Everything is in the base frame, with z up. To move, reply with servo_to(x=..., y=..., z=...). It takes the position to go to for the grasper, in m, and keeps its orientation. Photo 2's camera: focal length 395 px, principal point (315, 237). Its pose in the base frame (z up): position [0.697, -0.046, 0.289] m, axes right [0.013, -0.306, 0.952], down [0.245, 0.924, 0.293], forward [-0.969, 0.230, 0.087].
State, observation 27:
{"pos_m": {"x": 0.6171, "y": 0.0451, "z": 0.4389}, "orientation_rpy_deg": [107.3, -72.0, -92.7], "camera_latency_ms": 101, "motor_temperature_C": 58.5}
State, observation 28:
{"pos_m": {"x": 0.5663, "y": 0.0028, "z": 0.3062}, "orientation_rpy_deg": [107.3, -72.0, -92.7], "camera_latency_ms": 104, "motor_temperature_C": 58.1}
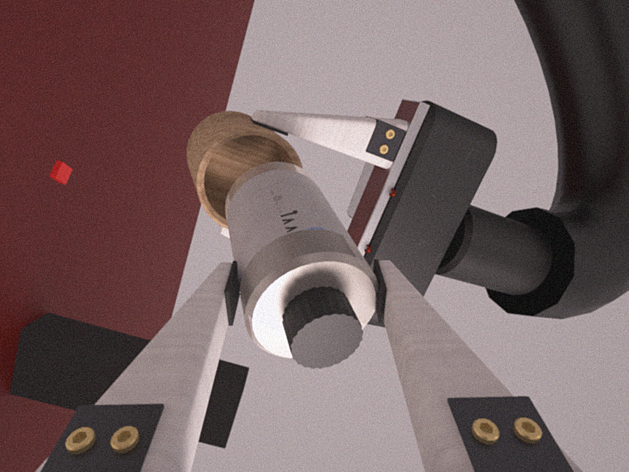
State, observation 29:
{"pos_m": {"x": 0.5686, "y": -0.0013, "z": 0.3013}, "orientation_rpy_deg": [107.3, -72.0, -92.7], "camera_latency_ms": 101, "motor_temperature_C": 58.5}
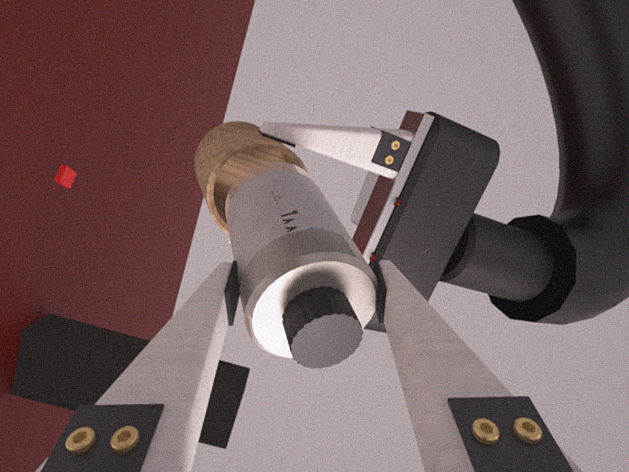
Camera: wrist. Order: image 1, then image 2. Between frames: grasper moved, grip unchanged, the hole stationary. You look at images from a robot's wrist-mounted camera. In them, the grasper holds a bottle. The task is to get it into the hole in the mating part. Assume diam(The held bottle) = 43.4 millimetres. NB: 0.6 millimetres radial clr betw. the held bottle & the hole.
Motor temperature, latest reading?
58.5 C
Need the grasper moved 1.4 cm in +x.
servo_to(x=0.5826, y=-0.0013, z=0.3013)
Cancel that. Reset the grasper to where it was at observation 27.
servo_to(x=0.6171, y=0.0451, z=0.4389)
